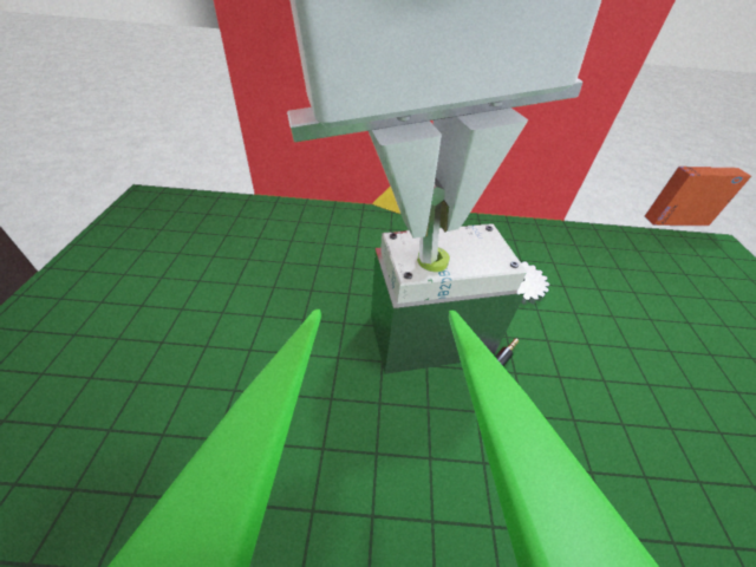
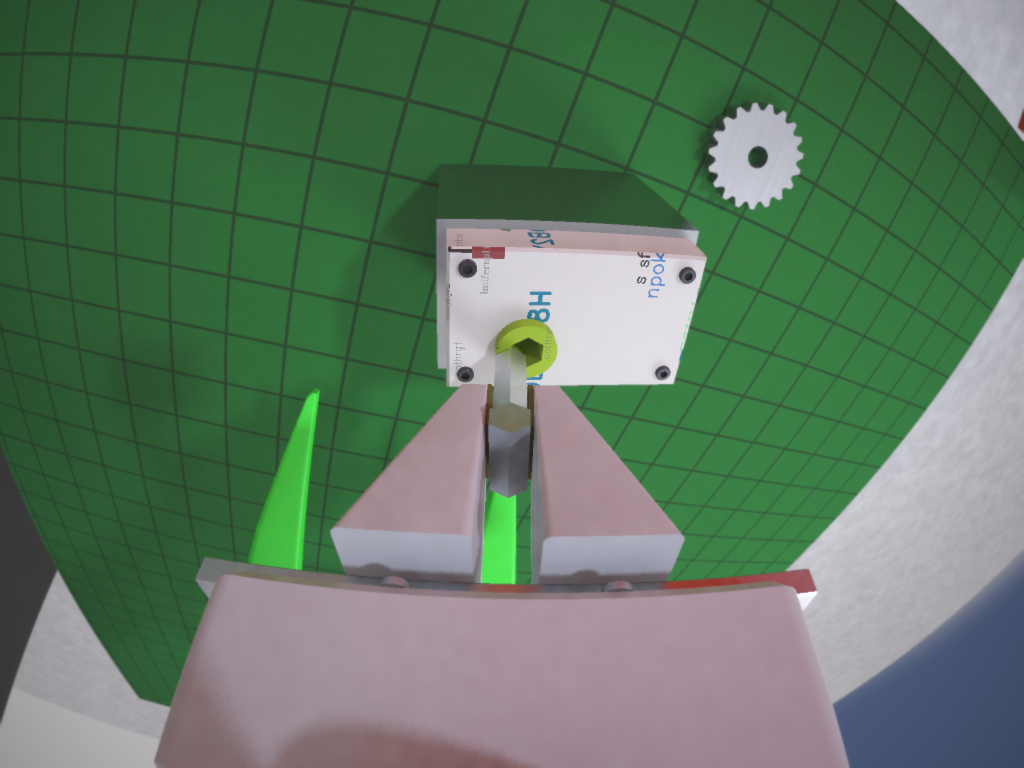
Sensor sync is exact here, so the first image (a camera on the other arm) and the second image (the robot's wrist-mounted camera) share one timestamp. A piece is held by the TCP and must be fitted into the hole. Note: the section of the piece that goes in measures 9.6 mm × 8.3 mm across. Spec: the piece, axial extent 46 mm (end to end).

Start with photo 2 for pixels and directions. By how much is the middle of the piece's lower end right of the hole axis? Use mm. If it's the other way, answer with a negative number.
-5
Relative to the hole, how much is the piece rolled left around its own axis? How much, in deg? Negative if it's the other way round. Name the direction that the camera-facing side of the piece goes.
3
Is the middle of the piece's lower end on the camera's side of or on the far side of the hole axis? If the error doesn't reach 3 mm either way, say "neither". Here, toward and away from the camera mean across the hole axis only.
neither
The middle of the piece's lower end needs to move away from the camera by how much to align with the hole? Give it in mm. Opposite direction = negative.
-1
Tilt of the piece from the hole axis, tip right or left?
right
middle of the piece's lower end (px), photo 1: [427, 258]
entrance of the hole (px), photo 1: [434, 255]
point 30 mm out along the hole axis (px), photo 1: [444, 208]
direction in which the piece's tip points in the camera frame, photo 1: [0.05, 0.69, 0.72]
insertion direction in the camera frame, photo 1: [-0.06, 0.71, 0.70]
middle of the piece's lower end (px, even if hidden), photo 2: [510, 361]
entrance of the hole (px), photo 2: [526, 352]
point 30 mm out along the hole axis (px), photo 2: [542, 423]
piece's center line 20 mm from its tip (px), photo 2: [509, 406]
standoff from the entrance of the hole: 1 mm
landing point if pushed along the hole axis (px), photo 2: [510, 360]
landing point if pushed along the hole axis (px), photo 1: [427, 259]
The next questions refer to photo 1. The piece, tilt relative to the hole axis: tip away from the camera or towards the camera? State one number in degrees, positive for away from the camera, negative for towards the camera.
3
